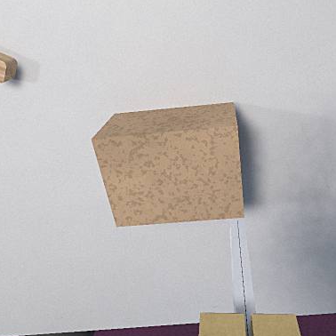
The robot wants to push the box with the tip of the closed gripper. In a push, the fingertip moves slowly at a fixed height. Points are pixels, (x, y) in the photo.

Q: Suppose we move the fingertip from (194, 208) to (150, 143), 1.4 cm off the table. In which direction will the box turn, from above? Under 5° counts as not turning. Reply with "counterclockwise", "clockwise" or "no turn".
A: clockwise
